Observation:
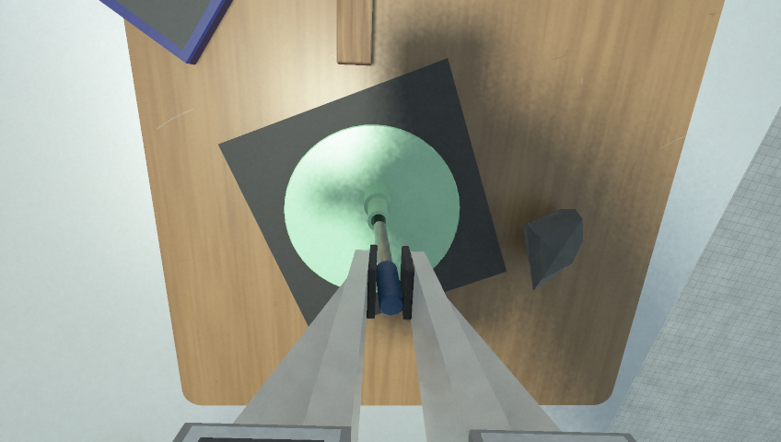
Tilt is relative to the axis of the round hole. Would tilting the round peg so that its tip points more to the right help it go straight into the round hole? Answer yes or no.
yes

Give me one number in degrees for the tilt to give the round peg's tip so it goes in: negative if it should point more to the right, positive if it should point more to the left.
-2°

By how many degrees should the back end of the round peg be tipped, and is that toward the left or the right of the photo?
2°, toward the left.

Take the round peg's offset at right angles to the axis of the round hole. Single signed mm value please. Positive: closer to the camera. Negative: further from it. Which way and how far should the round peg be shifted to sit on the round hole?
-1

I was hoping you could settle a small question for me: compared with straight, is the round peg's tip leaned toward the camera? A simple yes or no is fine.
Yes
